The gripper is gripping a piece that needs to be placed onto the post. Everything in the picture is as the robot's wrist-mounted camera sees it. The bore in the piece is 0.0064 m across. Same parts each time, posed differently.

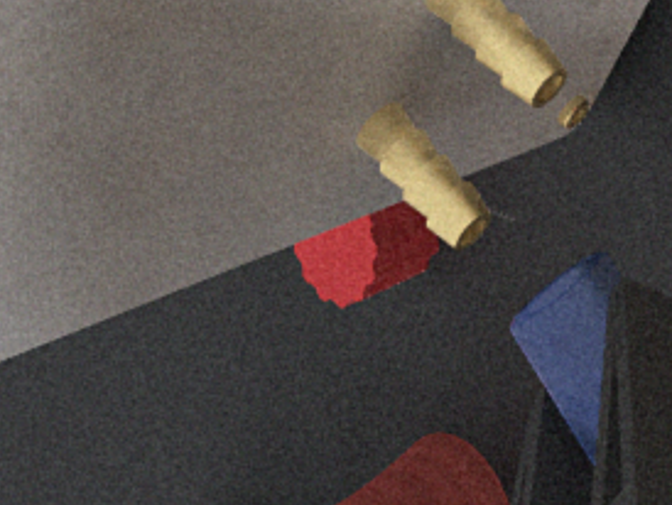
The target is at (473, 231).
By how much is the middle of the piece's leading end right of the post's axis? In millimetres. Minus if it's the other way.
+2
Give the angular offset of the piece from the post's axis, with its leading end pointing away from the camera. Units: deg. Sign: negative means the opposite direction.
-7

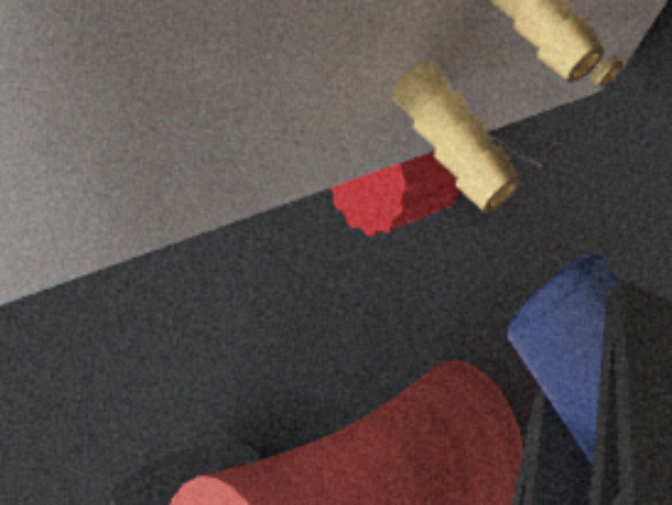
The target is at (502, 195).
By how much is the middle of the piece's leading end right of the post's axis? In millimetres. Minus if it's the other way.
-2
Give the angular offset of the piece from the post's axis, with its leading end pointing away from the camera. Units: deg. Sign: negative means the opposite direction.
-2

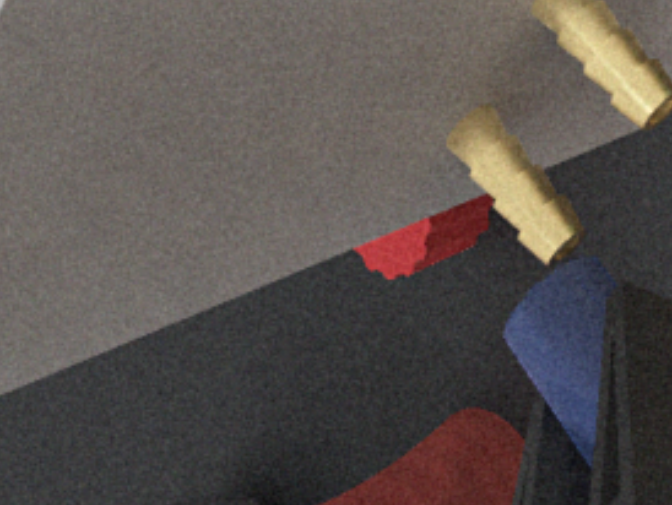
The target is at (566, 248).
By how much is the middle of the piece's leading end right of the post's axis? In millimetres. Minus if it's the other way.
-4
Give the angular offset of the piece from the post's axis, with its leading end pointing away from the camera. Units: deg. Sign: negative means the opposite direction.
+6

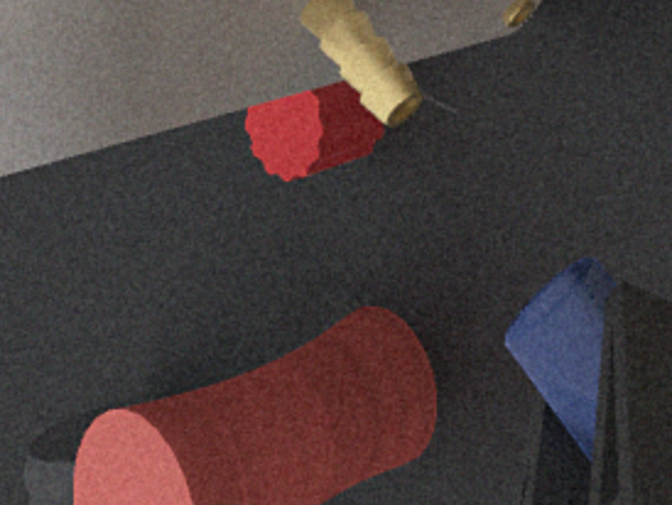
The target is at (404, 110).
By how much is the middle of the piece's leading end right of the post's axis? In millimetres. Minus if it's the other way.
0
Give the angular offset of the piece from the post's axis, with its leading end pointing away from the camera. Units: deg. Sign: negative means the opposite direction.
0

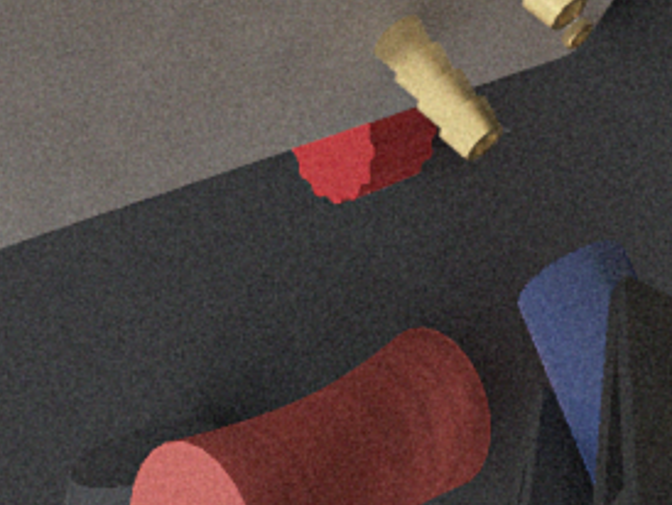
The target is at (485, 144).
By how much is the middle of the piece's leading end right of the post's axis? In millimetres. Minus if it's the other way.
-1
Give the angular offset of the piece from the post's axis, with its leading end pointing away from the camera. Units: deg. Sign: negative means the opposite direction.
+6

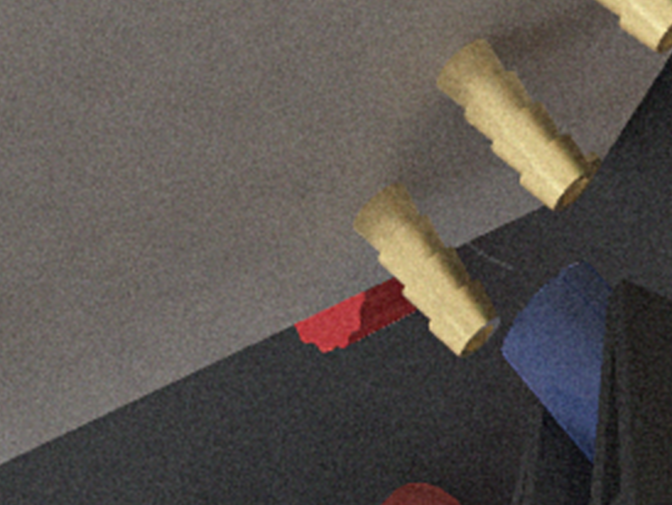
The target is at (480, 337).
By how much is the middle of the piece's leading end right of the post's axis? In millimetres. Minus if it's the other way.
+6
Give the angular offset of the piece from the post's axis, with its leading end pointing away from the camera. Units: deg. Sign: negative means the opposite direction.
+2
